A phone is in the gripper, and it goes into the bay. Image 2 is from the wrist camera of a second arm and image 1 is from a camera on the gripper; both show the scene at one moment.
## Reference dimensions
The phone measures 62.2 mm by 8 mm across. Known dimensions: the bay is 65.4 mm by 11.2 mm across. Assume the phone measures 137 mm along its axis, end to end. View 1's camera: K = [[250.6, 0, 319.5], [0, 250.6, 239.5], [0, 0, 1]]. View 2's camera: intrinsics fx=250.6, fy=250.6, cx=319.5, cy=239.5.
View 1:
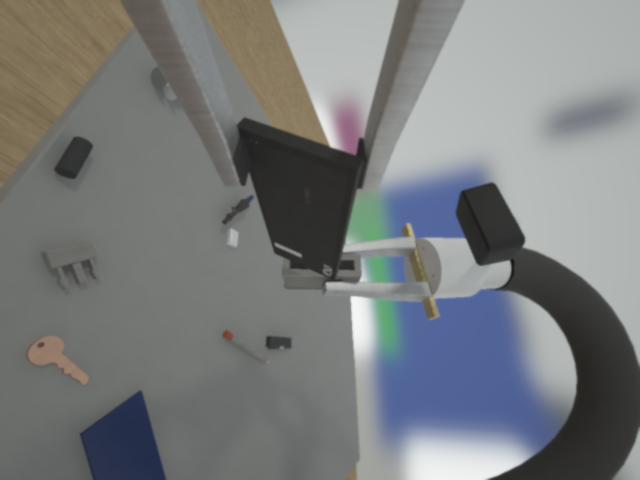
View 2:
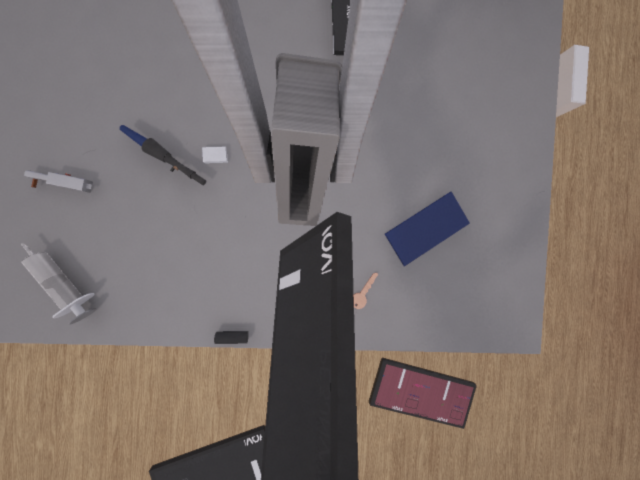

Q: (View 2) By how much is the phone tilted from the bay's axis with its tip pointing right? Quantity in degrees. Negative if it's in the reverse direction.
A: 0
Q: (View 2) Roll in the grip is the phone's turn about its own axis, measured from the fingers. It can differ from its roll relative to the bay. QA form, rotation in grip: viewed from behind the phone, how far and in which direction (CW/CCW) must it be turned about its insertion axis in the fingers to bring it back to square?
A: 25° CCW
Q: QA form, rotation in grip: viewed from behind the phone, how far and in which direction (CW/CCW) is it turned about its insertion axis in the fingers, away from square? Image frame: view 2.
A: 25° CW
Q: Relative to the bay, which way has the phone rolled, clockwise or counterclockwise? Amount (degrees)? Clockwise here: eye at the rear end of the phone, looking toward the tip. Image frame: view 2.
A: Clockwise, 25°
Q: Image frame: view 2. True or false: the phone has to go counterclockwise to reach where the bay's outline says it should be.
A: True.
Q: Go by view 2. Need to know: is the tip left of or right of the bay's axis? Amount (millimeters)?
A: Right, 5.8 mm
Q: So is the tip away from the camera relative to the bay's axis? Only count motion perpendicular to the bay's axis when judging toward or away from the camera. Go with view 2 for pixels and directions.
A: Yes
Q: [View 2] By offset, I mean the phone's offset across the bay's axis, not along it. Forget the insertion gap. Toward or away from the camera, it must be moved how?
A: Toward the camera
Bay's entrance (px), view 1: (322, 264)
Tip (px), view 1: (305, 263)
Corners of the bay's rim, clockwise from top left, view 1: (289, 258), (354, 260), (354, 270), (289, 269)
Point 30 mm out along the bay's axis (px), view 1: (323, 251)
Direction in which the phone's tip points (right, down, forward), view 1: [-0.02, 0.49, 0.87]
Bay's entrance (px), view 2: (300, 192)
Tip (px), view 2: (309, 236)
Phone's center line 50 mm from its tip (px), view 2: (305, 335)
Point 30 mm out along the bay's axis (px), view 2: (297, 248)
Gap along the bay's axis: 17.0 mm
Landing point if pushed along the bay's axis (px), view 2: (310, 208)
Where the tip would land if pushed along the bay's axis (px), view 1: (306, 270)
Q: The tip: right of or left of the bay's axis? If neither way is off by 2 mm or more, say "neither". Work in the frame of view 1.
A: Left
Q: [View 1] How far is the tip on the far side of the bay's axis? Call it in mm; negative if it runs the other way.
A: -6.1
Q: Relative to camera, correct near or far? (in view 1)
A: Far
